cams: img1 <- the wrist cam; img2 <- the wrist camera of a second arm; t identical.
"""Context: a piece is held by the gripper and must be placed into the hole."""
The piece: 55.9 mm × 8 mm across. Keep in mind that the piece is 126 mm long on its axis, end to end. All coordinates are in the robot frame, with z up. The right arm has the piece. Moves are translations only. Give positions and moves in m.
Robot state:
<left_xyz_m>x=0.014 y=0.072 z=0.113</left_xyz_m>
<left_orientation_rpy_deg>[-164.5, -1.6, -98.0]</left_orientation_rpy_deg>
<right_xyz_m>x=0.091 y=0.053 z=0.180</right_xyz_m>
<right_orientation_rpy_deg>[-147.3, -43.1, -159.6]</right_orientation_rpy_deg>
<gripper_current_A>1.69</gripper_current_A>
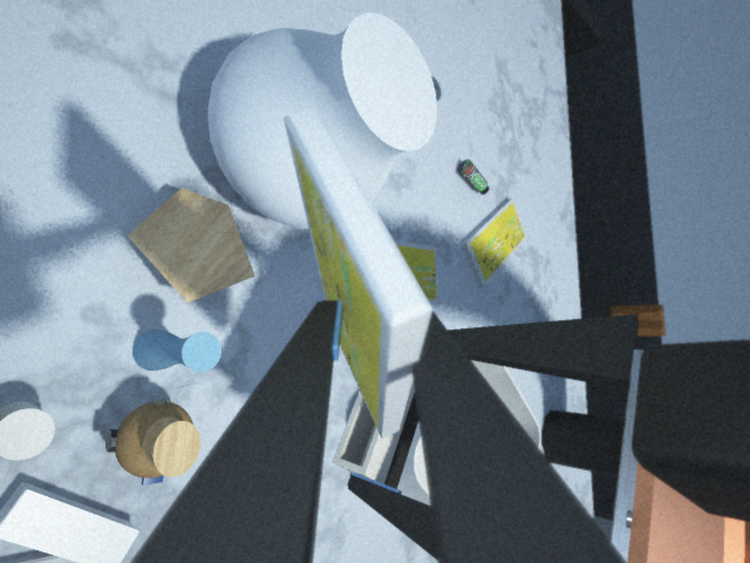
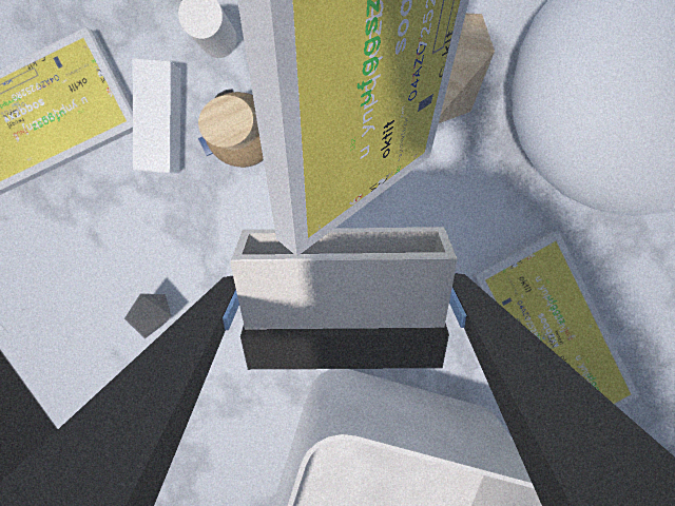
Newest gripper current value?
1.69 A
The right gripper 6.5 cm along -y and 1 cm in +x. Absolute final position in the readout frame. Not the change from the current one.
x=0.101 y=-0.012 z=0.180
